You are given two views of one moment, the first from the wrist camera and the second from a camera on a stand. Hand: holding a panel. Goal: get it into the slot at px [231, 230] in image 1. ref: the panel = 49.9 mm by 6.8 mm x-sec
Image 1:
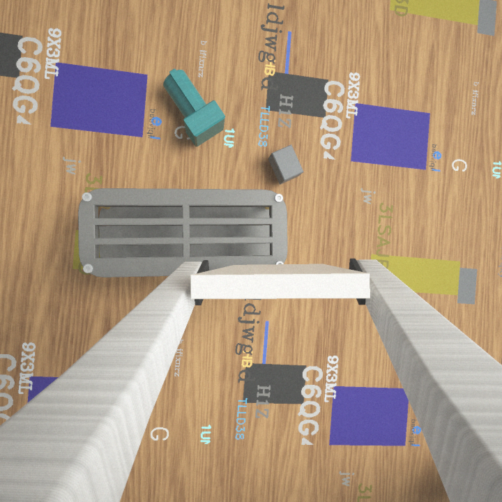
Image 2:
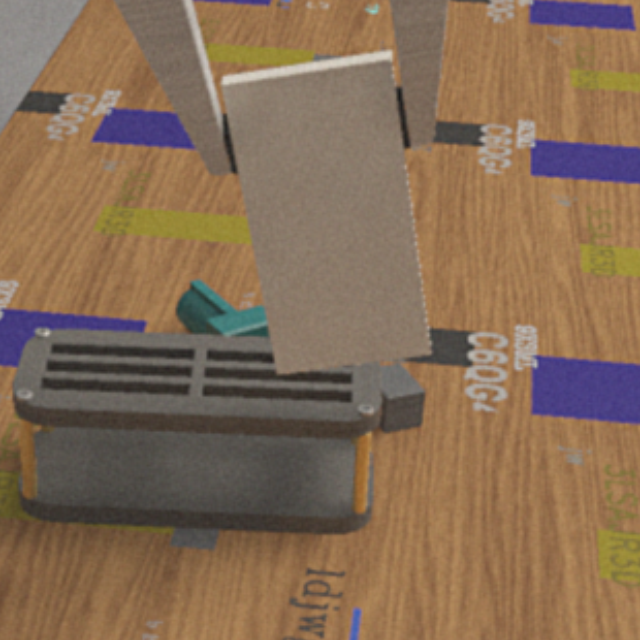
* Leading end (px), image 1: (278, 270)
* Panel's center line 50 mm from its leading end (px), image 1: (278, 275)
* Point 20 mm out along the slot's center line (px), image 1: (233, 228)
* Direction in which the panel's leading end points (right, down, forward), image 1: [0.08, 0.01, 1.00]
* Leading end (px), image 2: (353, 359)
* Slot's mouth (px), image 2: (277, 374)
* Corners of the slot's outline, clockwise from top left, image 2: (204, 365), (351, 372), (351, 383), (203, 377)
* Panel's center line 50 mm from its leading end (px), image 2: (330, 220)
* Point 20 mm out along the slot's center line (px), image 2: (279, 323)
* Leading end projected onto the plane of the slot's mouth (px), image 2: (350, 414)
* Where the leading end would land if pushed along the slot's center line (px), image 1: (271, 268)
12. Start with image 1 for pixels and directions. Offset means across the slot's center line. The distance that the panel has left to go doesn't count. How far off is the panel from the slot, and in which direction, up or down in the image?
23.4 mm down
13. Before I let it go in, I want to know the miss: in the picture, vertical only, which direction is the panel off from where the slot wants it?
Down
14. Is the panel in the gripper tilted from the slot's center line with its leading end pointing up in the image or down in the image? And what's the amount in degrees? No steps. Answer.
Down, 1 deg
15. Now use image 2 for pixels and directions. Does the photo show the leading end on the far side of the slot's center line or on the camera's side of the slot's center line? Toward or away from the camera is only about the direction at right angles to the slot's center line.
Camera's side
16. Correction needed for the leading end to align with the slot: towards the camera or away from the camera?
Away
